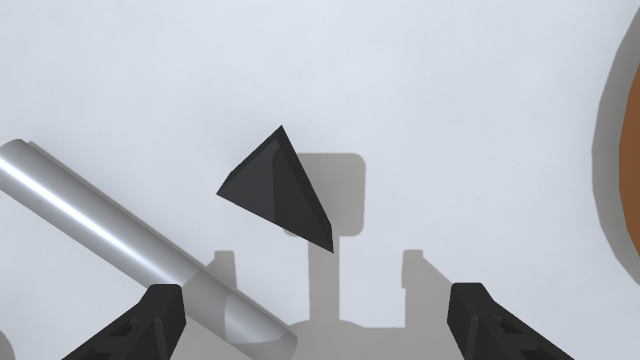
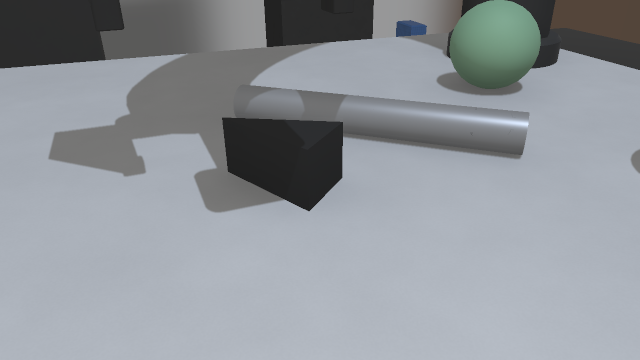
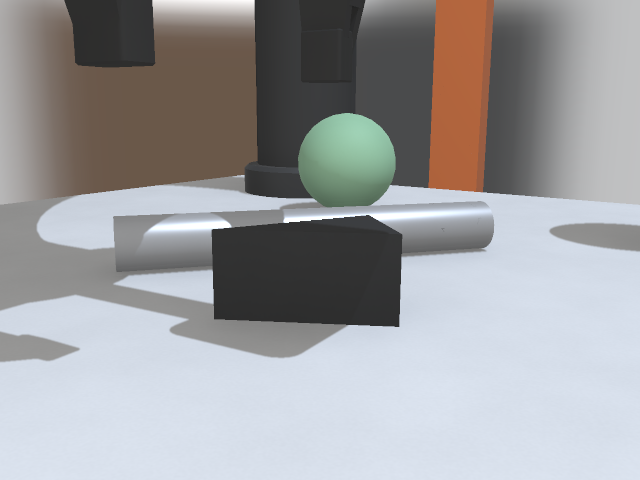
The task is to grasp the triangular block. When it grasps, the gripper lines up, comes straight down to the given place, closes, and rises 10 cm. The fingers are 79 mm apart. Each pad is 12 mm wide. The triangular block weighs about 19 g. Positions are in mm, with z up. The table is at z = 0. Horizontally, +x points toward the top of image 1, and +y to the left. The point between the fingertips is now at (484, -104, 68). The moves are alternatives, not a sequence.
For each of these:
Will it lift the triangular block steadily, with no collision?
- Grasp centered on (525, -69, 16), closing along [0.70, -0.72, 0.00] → No.
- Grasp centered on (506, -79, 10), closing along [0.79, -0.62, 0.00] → Yes.
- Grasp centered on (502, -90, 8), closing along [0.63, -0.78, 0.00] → Yes.
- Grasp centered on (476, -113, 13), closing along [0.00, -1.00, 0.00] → No.
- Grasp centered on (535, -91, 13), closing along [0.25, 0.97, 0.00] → No.
